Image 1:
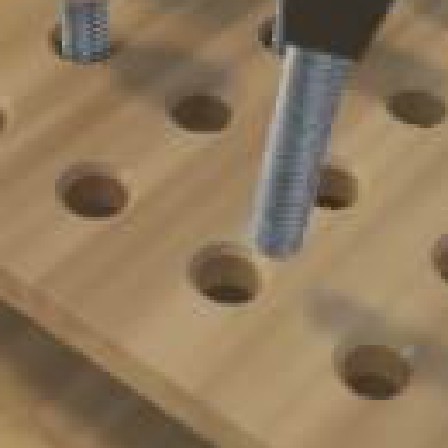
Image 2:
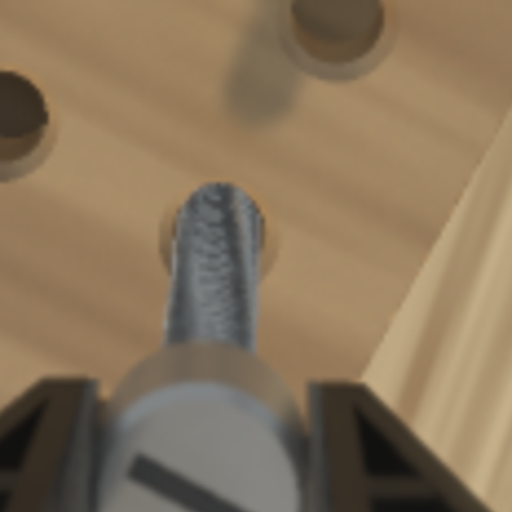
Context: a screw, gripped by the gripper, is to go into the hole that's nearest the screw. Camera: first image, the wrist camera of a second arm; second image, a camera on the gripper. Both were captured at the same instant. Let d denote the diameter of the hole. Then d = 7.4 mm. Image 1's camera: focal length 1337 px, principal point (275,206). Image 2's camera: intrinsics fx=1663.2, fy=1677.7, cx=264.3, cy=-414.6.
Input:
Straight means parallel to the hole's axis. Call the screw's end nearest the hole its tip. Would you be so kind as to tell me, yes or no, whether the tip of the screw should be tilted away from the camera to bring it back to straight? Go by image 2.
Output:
No
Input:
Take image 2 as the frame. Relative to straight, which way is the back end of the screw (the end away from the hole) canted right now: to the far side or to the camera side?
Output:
Camera side
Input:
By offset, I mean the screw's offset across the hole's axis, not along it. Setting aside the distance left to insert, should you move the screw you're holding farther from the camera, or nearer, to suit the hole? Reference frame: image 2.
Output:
Farther
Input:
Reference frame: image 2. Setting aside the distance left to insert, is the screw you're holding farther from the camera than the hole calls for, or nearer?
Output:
Nearer
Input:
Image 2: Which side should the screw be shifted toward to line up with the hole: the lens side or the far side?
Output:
the far side
